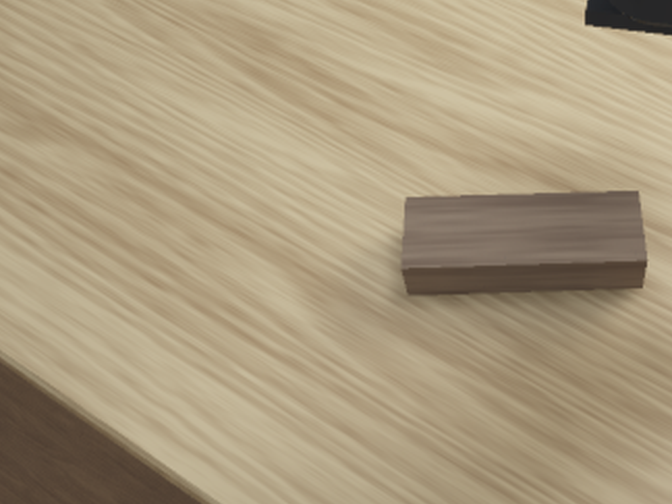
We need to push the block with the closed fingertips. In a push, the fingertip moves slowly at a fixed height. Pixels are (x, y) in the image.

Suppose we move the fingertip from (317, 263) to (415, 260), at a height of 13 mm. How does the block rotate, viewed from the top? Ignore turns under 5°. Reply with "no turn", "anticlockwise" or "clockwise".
no turn
